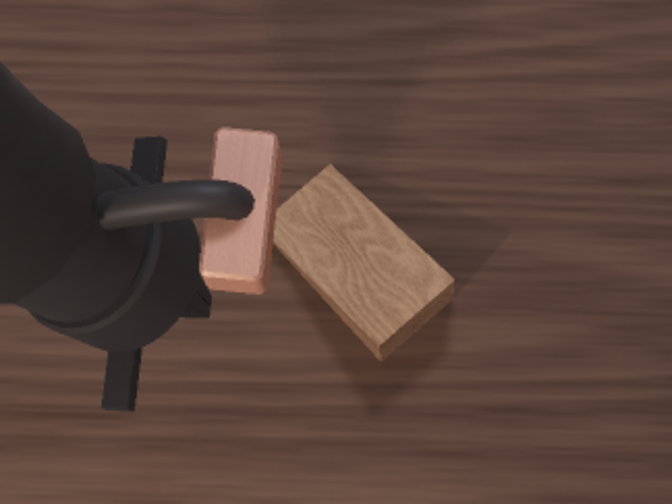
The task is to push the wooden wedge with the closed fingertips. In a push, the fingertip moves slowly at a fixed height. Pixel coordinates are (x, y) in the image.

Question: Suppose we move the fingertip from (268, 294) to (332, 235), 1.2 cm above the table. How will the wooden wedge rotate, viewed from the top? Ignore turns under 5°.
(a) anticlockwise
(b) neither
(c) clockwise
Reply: c
